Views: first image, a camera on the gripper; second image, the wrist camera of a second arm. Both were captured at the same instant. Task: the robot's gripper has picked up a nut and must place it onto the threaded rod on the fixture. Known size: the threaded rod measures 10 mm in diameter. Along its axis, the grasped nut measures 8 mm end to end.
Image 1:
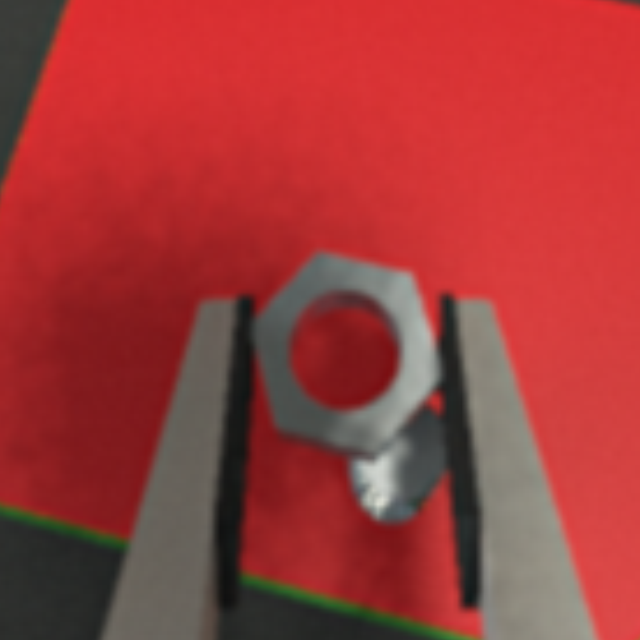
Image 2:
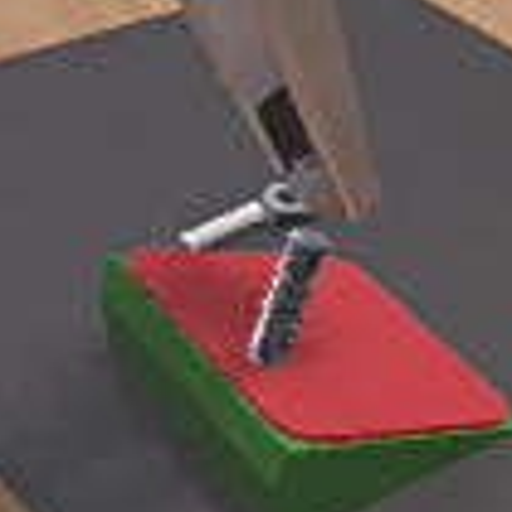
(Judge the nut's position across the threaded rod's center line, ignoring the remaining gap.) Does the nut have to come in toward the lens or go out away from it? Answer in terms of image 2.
in
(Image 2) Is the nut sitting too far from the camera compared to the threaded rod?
Yes
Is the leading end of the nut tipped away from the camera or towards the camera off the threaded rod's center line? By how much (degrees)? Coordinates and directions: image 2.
1° towards
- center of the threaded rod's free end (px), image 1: [401, 445]
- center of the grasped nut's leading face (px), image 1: [346, 364]
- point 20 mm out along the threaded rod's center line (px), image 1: [408, 421]
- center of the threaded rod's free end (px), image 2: [311, 236]
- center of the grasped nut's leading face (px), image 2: [320, 202]
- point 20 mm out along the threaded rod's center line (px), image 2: [337, 161]
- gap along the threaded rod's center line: 6.1 mm
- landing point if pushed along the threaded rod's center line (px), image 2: [312, 223]
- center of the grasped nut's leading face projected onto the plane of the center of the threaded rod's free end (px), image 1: [346, 373]
